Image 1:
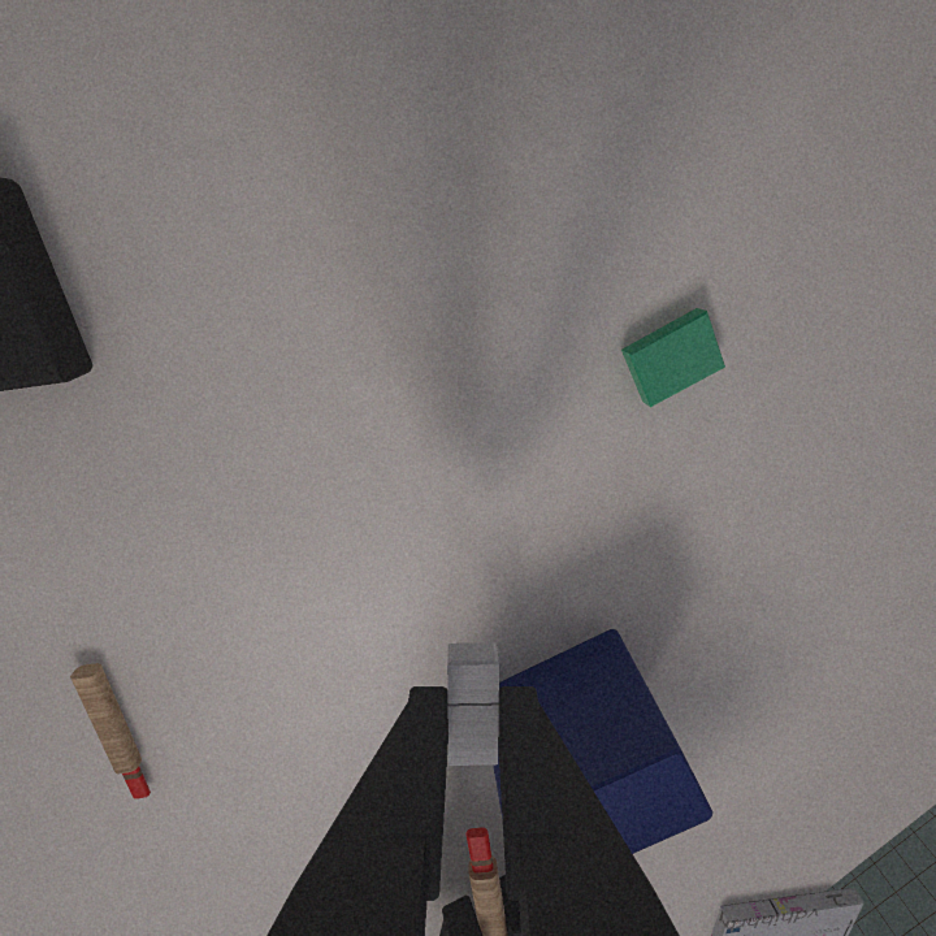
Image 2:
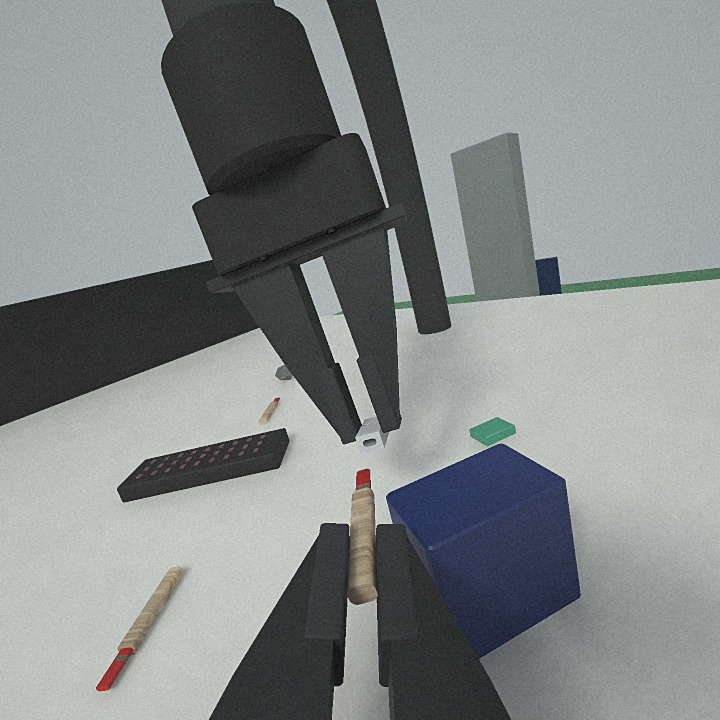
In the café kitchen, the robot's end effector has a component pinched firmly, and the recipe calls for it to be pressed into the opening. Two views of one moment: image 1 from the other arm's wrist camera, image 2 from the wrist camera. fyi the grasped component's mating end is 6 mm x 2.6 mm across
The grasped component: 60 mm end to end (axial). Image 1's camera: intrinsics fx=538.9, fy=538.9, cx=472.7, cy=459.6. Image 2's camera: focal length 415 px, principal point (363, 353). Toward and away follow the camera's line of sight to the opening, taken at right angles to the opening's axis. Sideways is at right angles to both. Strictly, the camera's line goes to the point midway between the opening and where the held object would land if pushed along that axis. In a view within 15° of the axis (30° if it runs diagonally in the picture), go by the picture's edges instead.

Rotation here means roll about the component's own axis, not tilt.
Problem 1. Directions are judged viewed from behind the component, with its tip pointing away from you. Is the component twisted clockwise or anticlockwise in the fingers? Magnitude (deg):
20° anticlockwise
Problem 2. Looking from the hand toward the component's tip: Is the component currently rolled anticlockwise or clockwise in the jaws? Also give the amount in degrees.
20° anticlockwise
